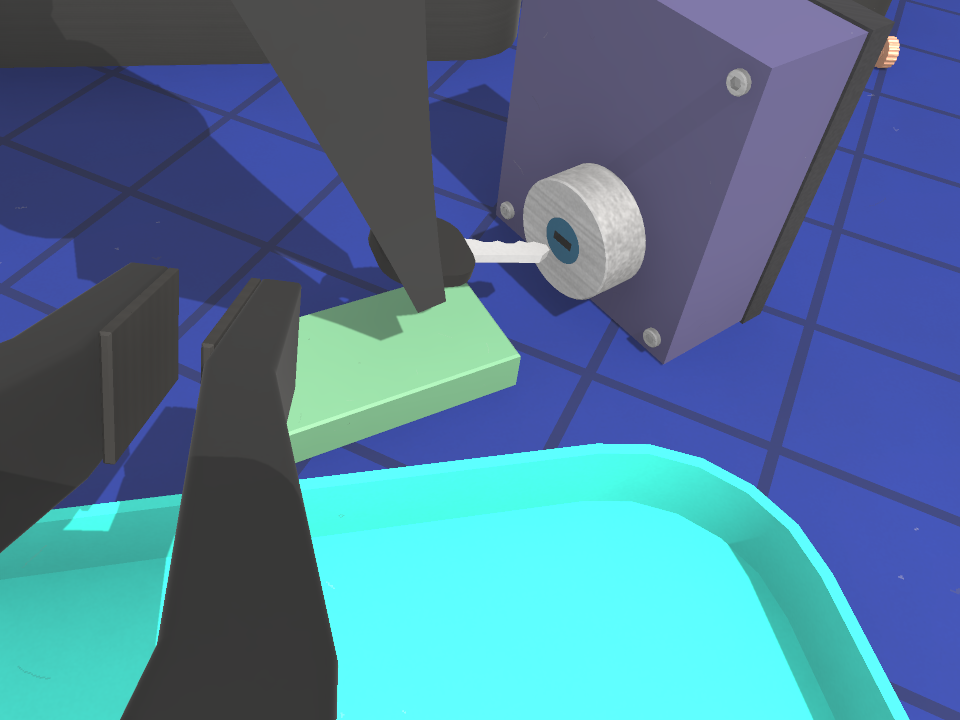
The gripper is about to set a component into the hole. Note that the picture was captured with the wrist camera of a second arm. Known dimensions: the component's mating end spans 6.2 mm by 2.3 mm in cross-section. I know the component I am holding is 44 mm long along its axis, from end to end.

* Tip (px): (546, 251)
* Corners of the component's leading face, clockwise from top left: (546, 244), (549, 249), (546, 257), (543, 252)
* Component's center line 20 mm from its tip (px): (472, 250)
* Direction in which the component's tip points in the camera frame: [0.89, -0.05, 0.46]
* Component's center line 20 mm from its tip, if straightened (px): (480, 280)
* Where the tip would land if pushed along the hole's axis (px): (568, 241)

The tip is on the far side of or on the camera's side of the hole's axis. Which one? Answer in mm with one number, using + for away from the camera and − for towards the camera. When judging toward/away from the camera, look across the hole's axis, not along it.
-2.2

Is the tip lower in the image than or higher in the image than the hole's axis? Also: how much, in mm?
0.7 mm lower
